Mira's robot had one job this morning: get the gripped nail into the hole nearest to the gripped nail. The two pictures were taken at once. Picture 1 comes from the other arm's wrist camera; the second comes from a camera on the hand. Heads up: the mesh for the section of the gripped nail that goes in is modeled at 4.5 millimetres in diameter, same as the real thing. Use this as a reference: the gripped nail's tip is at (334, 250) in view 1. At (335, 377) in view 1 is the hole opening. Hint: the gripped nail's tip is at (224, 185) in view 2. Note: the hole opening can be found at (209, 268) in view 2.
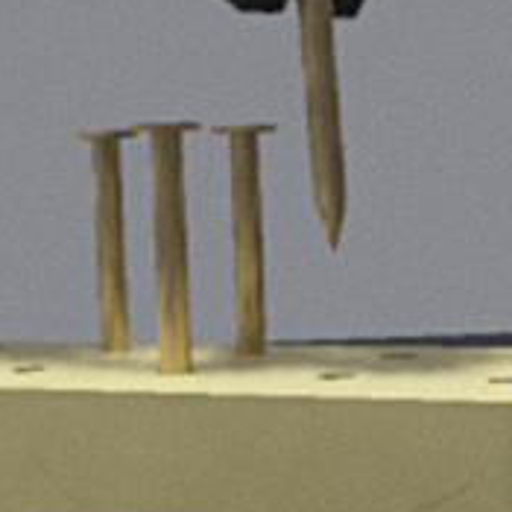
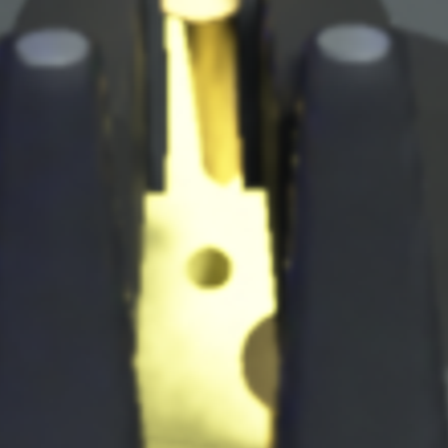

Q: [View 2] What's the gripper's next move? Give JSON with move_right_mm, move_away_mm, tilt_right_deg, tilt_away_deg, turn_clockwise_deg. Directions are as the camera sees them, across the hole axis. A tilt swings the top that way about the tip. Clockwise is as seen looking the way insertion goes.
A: {"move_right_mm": -1.9, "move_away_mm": -2.3, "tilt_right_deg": 2, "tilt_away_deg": 6, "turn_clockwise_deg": 0}
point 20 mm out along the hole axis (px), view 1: (330, 228)
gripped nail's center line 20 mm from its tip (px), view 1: (322, 99)
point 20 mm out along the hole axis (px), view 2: (207, 194)
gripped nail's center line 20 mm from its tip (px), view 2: (217, 116)
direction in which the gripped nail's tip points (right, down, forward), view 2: [0.07, 0.48, 0.88]
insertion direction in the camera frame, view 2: [0.04, 0.56, 0.83]
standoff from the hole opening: 17.2 mm
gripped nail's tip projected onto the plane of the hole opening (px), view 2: (225, 249)
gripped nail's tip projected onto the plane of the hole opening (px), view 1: (338, 379)

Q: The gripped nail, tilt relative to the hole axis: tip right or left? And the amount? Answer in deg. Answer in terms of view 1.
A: right, 3°

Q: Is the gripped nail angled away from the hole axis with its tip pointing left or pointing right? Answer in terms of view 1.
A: right
